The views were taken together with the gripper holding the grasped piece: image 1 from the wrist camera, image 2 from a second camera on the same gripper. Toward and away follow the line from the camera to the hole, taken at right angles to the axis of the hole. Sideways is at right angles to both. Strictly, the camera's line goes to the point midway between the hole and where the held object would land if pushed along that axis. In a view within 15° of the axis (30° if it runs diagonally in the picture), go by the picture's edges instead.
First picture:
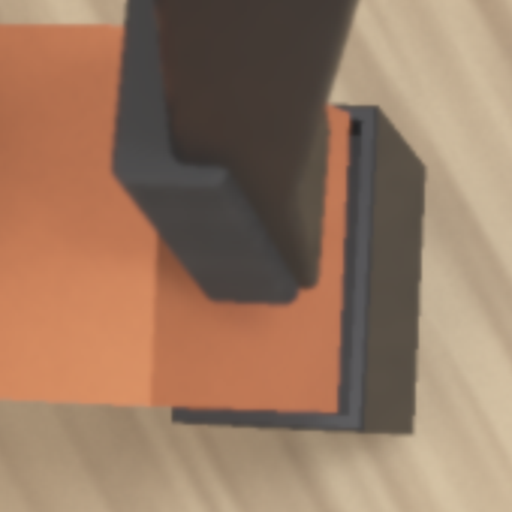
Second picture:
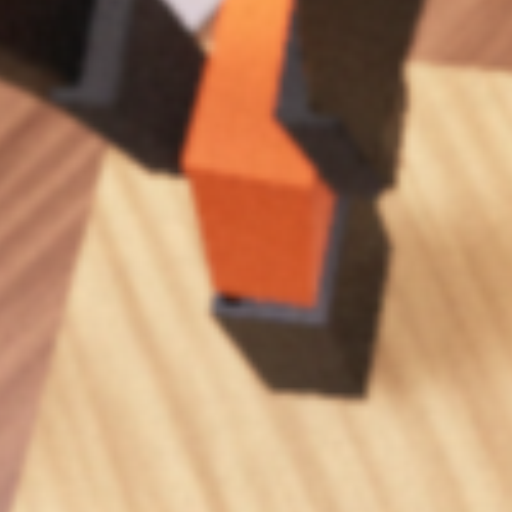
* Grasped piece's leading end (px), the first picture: (266, 260)
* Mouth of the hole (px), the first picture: (274, 264)
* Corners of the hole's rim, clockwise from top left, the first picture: (199, 112), (362, 119), (349, 416), (186, 408)
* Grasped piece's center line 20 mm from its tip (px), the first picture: (189, 243)
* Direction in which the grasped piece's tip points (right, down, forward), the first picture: [0.17, -0.01, 0.98]
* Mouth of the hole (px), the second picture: (285, 226)
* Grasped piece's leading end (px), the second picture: (280, 215)
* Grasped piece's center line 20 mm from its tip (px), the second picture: (276, 162)
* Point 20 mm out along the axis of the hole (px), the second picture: (259, 174)
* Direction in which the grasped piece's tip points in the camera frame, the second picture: [-0.19, 0.34, 0.92]
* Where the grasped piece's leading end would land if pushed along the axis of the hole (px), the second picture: (285, 226)
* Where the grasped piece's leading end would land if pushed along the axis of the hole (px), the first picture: (273, 264)

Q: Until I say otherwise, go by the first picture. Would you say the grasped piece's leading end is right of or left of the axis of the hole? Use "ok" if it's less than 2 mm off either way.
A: ok

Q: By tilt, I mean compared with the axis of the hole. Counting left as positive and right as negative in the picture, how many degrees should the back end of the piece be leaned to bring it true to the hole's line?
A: -10°

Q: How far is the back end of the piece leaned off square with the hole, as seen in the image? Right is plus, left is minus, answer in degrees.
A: -10°

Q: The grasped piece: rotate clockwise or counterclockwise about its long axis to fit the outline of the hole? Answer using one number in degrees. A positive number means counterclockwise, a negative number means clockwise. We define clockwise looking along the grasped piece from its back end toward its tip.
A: 0

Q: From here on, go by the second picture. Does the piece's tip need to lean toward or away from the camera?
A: It needs to lean toward the camera.
